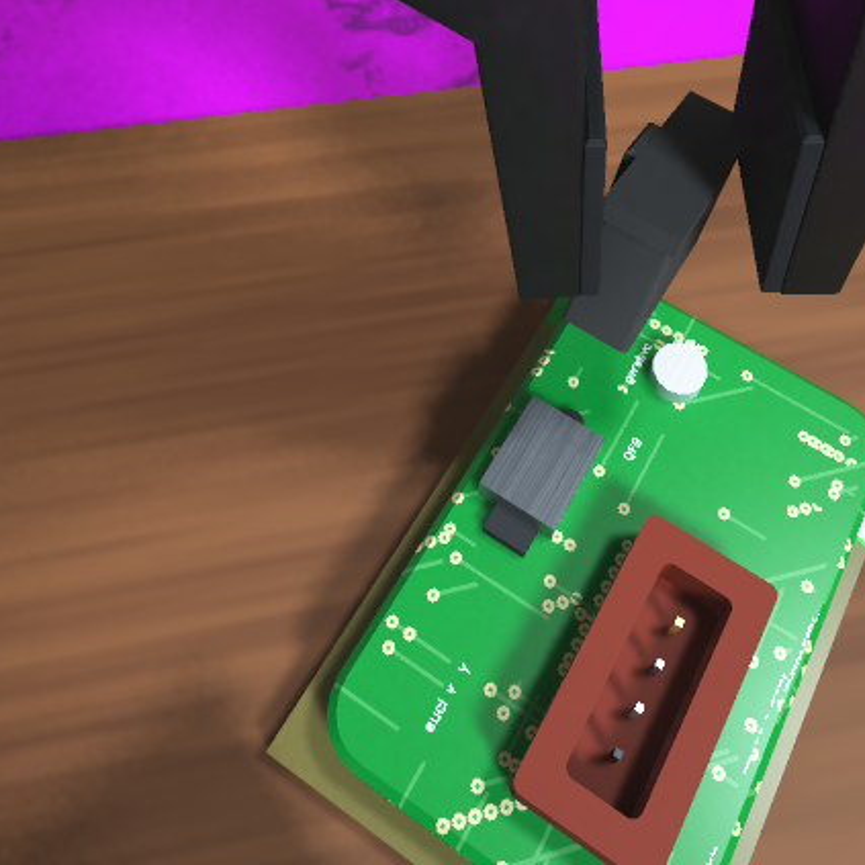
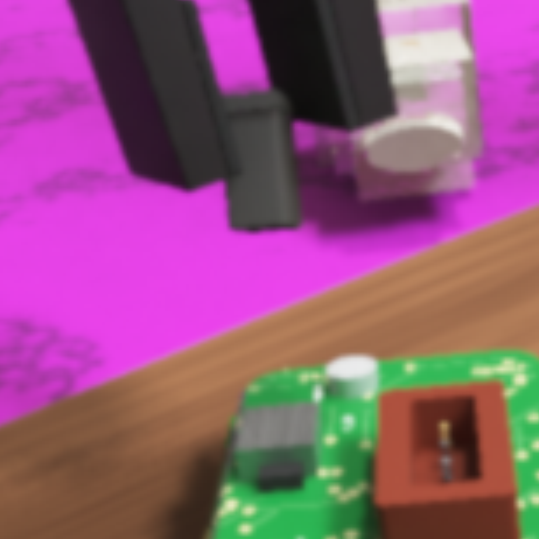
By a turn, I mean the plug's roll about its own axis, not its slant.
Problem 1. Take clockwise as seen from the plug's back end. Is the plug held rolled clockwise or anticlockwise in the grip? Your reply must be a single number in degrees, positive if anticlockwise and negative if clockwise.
-28
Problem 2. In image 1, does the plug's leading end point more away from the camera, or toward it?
Away
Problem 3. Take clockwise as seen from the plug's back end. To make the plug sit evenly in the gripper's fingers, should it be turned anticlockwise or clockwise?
Anticlockwise
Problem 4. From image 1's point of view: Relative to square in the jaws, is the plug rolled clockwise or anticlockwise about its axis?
Clockwise
